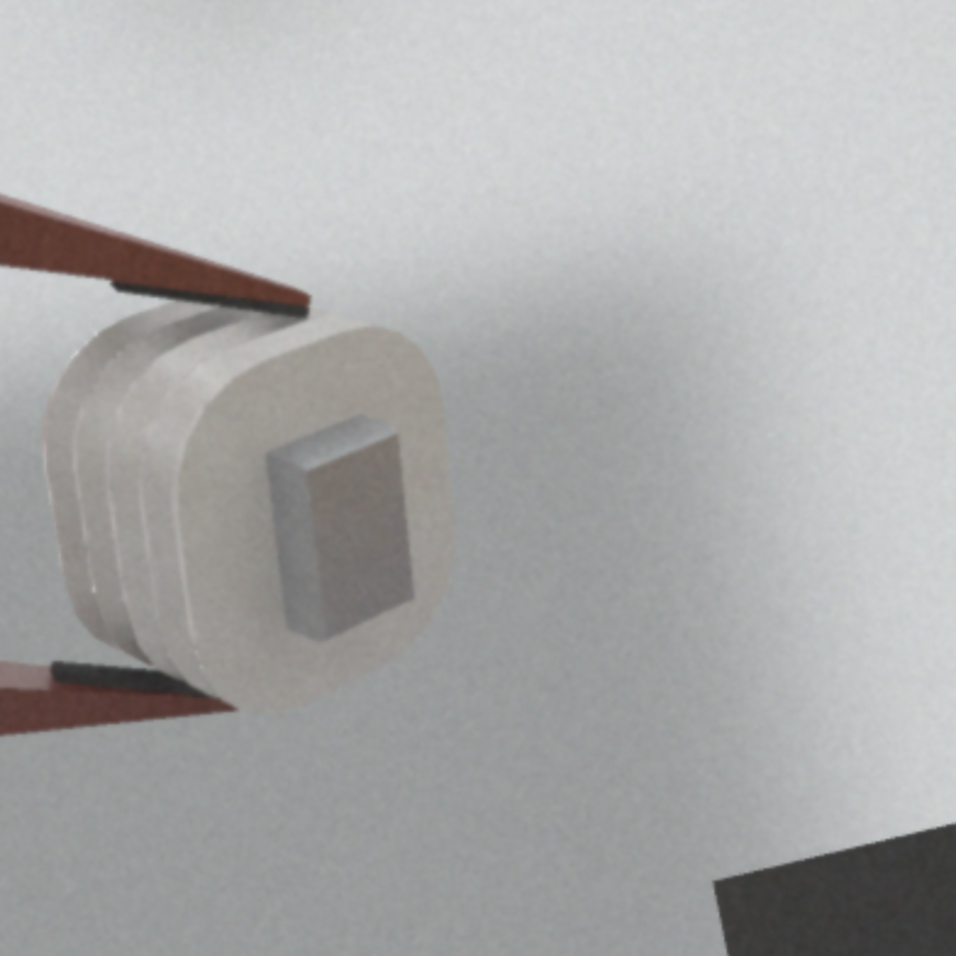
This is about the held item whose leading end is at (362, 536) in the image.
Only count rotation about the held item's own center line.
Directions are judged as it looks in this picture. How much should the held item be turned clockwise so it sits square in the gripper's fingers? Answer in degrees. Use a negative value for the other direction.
20
